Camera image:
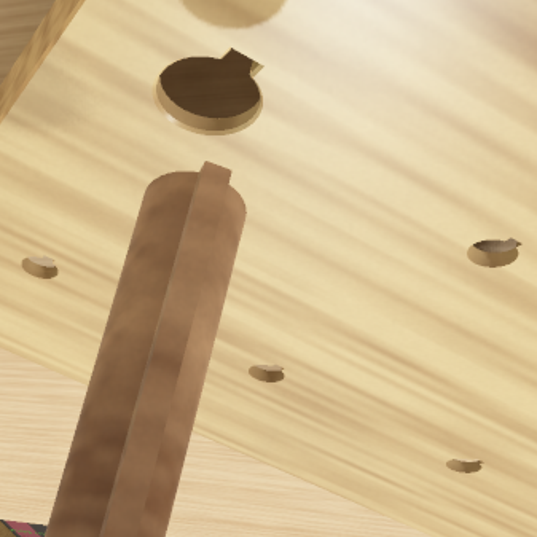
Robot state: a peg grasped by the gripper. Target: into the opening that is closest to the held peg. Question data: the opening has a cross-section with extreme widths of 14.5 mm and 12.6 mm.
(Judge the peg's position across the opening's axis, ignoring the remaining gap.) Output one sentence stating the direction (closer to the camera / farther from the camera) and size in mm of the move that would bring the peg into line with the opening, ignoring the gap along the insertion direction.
Move it 2.8 mm farther from the camera.

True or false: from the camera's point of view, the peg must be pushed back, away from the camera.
True

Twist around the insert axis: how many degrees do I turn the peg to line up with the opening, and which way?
13°, clockwise

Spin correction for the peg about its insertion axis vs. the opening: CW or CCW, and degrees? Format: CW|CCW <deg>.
CW 13

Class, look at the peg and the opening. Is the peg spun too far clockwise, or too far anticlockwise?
anticlockwise

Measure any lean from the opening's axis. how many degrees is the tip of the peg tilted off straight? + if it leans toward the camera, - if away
-3°

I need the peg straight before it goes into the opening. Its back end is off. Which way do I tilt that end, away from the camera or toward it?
Away from the camera.

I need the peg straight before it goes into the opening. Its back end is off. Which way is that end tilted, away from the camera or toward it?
Toward the camera.

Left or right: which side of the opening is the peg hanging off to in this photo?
right

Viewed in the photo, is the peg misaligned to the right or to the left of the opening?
Right

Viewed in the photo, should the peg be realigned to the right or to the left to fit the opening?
Left
